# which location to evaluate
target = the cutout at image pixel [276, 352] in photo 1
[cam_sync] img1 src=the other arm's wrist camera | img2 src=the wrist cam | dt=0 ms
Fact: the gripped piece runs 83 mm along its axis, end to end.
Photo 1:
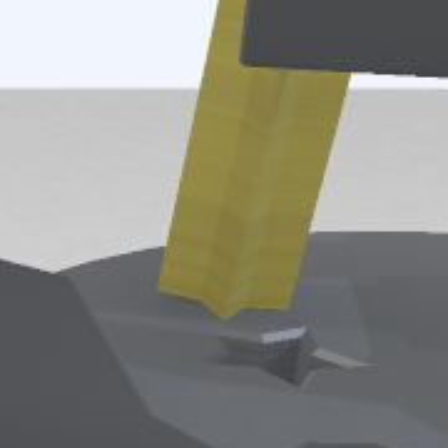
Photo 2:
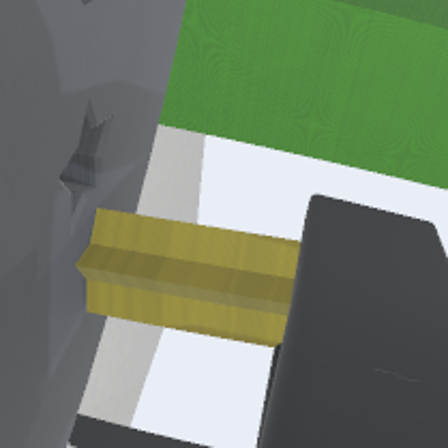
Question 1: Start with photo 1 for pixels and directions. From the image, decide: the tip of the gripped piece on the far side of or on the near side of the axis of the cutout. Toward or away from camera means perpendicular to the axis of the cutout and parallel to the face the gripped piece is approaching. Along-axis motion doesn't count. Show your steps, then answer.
Photo 1: tip at [221, 291], cutout at [276, 352]
Photo 2: tip at [98, 258], cutout at [87, 164]
Let g be the gap along the axis, d the offset away from photo 1's camera, and s the offset to the right in photo 1
s ≈ -7.9 mm
In photo 1 it looks 7.1 mm out along the axis: 0.94 g + 0.35 d + 0.01 s = 7.1
In photo 2 it looks 14.8 mm across the axis (down is positive): 0.97 d + 0.26 s = 14.8
Solving: g = 1.2 mm, d = 17.4 mm
Answer: far side
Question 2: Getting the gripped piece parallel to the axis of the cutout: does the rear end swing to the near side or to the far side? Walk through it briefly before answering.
Tip at [221, 291]
20 mm back along its center line: [255, 147]
If it were straight, that would be at [244, 141]
The difference has a component of 3.3 px to the near side
At about 1.88 px/mm, that's 3.3 / 1.88 = 1.8 mm
Its rear end leans asin(1.8 / 20) = 5° that way, so its tip points to the far side
Answer: far side
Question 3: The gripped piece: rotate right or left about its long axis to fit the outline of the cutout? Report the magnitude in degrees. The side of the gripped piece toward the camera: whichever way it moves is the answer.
11° right
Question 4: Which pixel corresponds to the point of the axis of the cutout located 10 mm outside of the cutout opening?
[289, 274]
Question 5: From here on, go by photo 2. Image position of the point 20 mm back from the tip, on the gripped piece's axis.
[211, 278]
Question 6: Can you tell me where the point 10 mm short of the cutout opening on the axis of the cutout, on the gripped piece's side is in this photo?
[150, 178]
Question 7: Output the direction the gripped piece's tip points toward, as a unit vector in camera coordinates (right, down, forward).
[-0.99, -0.16, 0.00]
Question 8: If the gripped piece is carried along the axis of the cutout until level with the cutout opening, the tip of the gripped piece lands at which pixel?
[92, 257]
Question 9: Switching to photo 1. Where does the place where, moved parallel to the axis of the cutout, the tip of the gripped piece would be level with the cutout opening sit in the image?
[220, 298]
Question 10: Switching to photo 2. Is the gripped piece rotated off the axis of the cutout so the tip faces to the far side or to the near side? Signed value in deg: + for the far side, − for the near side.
6
